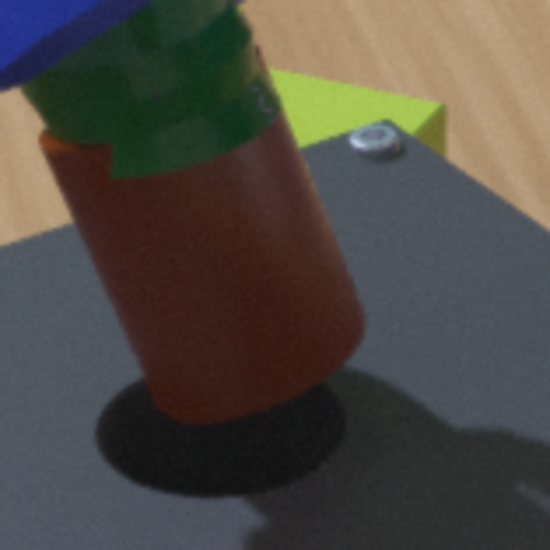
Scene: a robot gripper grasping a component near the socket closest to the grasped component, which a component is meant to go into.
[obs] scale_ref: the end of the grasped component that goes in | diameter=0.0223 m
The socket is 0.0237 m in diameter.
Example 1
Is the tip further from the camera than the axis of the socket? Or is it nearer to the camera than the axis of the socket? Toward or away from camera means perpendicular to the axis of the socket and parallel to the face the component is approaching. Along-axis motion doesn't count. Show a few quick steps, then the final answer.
Tip at (263, 366), socket at (221, 426)
Gap along the axis ≈ 4.6 mm
Pushed straight in, it lands at (266, 406)
Its miss has a component of 17.2 px further from the camera
Scale that way ≈ 5.58 px/mm
Offset = 17.2 / 5.58 = 3.1 mm
Answer: further
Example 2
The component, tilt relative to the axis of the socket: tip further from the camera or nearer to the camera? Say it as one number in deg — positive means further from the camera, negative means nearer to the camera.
-10
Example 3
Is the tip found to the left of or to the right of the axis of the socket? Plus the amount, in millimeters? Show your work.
Tip at (263, 366), socket at (221, 426)
Gap along the axis ≈ 4.6 mm
Pushed straight in, it lands at (266, 406)
Its miss has a component of 46.0 px to the right
Scale that way ≈ 10.17 px/mm
Offset = 46.0 / 10.17 = 4.5 mm
Answer: 4.5 mm right
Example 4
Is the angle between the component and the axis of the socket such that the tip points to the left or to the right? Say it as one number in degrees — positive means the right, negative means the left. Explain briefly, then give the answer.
Tip at (263, 366)
30 mm back along its center line: (143, 81)
If it were straight, that would be at (248, 79)
The difference has a component of 105.7 px to the left
At about 10.98 px/mm, that's 105.7 / 10.98 = 9.6 mm
Its tail end leans asin(9.6 / 30) = 19° that way, so its tip points to the right
Answer: 19
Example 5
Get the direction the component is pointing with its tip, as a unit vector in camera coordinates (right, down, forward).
[0.36, 0.78, 0.50]
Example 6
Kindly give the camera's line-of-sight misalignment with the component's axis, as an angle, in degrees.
69
